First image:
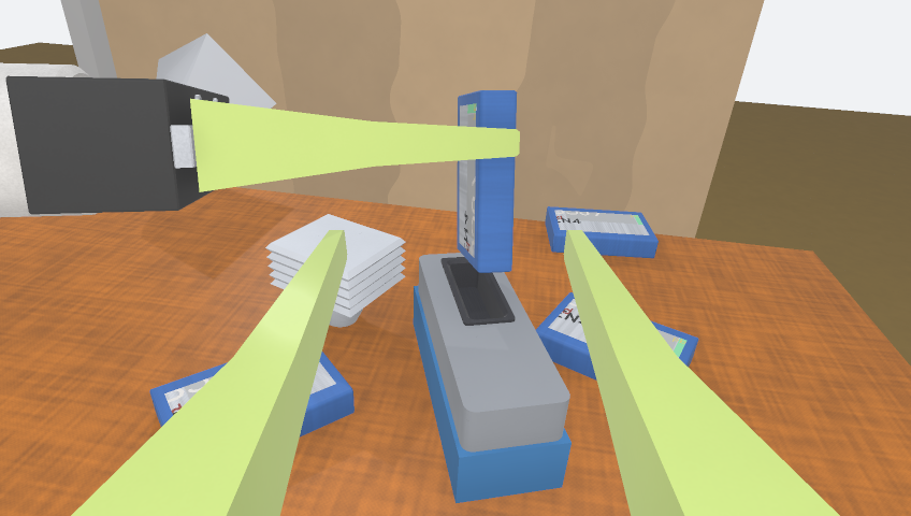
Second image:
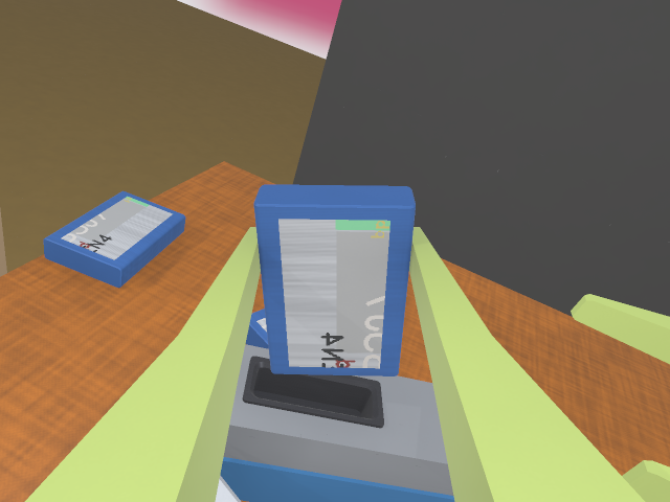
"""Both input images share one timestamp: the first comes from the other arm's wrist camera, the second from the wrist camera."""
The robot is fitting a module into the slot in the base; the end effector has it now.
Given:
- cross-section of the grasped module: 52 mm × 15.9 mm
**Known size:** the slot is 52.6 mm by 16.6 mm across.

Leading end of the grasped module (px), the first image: [482, 259]
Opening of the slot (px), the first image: [475, 286]
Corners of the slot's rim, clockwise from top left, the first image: [449, 261], [478, 259], [505, 315], [471, 317]
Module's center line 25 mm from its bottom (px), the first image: [483, 207]
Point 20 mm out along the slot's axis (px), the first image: [478, 251]
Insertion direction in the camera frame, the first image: [-0.05, 0.87, 0.49]
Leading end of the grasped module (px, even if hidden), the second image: [334, 361]
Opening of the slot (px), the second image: [316, 390]
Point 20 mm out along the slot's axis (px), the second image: [328, 358]
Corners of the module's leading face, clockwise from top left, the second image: [276, 348], [394, 350], [397, 376], [271, 373]
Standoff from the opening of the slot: 17.4 mm
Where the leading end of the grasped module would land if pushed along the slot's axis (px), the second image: [323, 388]
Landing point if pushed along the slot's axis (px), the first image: [479, 289]

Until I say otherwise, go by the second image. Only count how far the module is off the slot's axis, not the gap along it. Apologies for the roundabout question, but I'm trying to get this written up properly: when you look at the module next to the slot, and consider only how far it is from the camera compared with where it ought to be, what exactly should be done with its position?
Move it closer to the camera

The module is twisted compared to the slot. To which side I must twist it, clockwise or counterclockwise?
Counterclockwise

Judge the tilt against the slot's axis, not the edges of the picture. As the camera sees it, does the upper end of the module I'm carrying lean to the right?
No

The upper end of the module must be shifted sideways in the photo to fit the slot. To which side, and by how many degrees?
Right, 16°

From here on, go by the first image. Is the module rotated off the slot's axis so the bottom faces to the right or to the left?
Right
